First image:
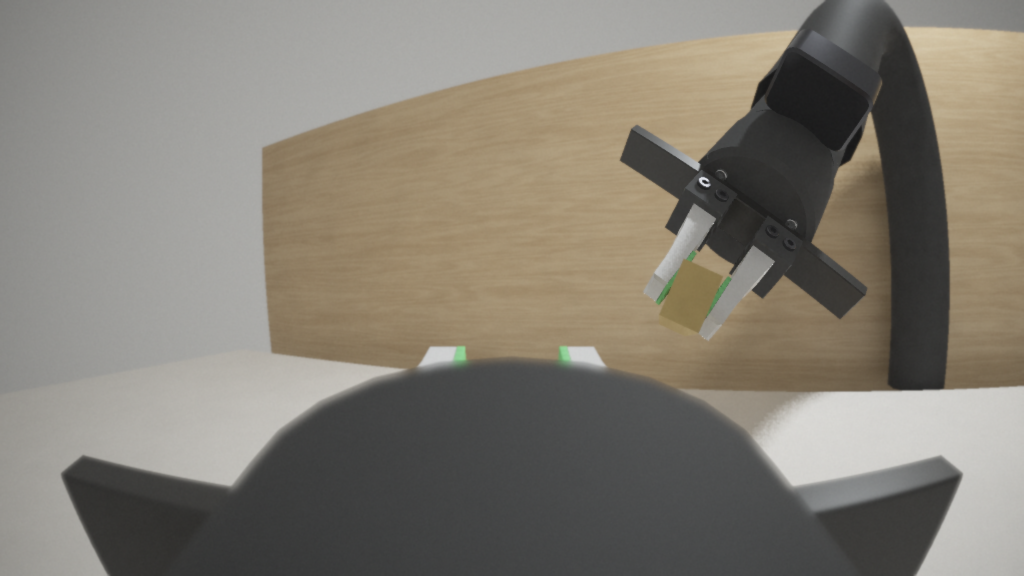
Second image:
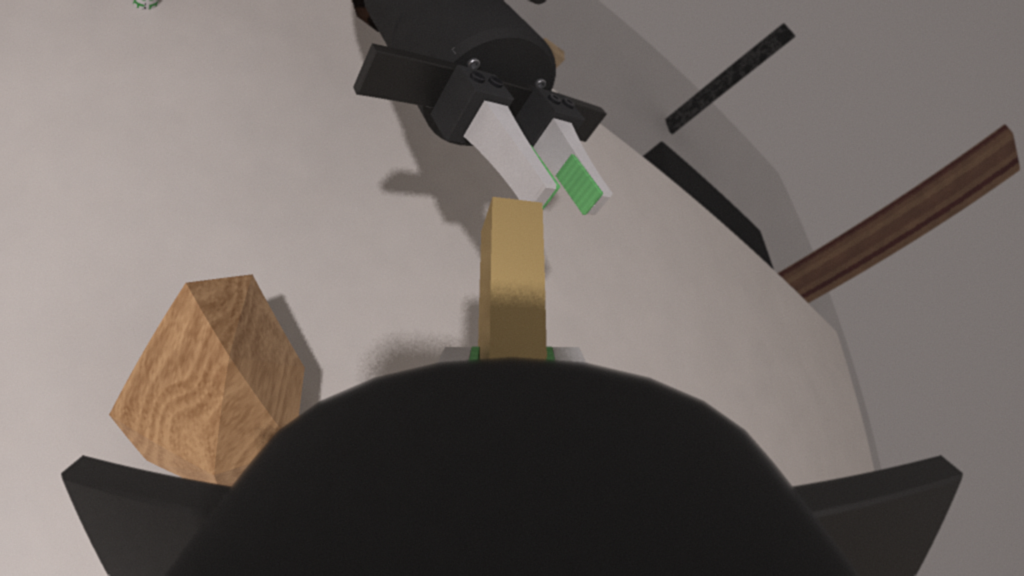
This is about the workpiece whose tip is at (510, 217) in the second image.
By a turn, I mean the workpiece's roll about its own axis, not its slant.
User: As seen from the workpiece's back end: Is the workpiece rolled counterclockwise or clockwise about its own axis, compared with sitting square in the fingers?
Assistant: clockwise
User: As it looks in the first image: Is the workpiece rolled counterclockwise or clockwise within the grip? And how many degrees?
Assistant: counterclockwise, 12.0 deg
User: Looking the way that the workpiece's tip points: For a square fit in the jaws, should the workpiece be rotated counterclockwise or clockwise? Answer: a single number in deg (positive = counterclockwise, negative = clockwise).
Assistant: 12.0
